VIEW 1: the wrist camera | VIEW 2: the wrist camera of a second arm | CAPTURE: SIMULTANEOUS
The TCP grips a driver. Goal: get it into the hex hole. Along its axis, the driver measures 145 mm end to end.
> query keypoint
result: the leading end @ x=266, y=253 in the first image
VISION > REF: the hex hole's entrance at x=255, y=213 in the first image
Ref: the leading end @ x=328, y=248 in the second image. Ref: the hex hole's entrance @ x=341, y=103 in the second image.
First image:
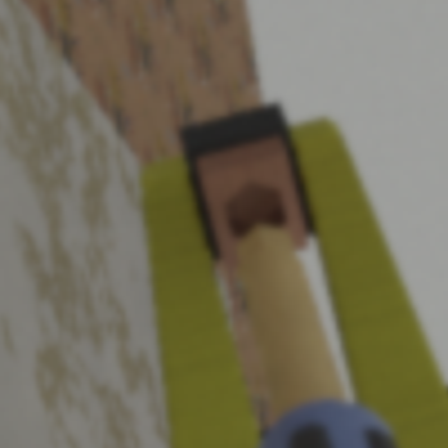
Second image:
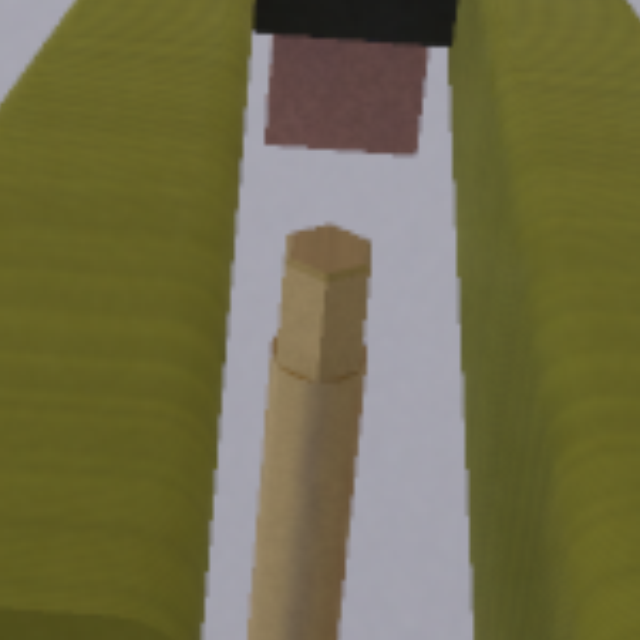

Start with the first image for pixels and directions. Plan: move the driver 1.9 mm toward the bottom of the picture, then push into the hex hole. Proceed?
Not yet. That move goes the wrong way. Tilt the driver's rear end 2° toward the top of the picture, pivoting on its leading end. Roll it 2° clockwise, as seen from its rear end. Move the driver 1.9 mm toward the top of the picture. Then slide it straight in.
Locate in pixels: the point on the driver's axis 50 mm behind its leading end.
x=307, y=396
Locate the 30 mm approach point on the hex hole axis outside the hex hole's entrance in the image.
x=275, y=277
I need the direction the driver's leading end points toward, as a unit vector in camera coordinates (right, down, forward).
[-0.11, -0.49, 0.86]
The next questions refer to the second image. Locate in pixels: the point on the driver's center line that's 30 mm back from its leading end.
x=301, y=543
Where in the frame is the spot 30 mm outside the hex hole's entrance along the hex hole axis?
x=310, y=405
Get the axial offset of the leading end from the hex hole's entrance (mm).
12.2 mm
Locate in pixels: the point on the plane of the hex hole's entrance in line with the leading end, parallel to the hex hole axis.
x=341, y=118
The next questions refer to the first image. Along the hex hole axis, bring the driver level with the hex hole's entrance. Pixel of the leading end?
x=259, y=228
